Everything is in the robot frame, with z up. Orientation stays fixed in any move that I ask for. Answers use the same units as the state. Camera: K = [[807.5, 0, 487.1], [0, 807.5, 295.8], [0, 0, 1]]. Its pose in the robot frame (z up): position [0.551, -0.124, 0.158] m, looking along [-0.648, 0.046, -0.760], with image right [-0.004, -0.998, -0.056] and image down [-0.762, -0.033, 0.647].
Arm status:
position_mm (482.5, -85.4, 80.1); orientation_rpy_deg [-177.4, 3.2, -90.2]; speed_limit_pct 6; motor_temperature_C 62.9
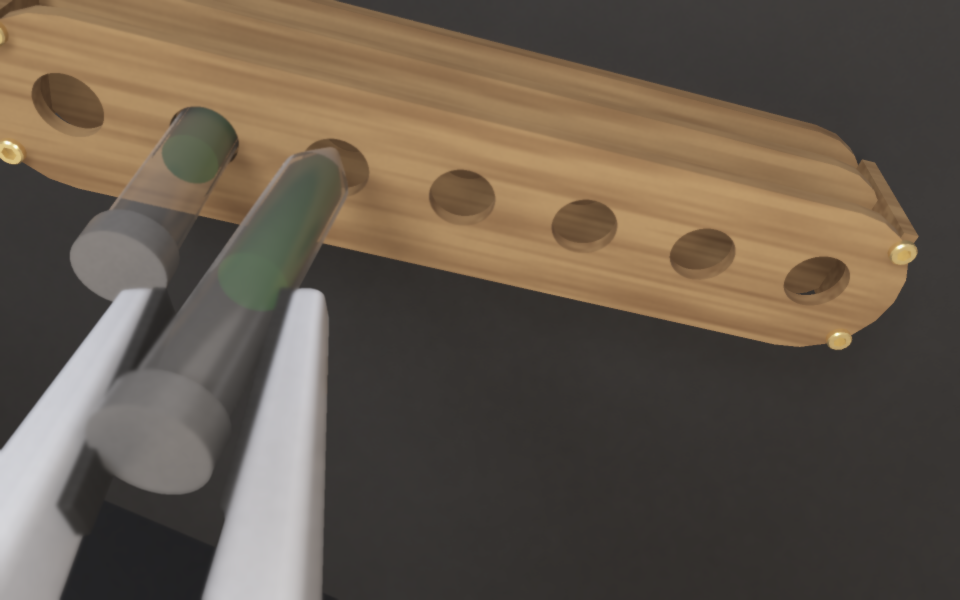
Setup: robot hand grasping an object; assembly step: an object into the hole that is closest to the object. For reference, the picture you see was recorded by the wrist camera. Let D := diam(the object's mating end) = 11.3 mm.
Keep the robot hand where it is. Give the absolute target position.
(482.5, -85.4, 80.1)

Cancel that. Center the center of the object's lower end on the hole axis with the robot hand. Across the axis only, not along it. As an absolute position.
(476.2, -84.1, 80.1)
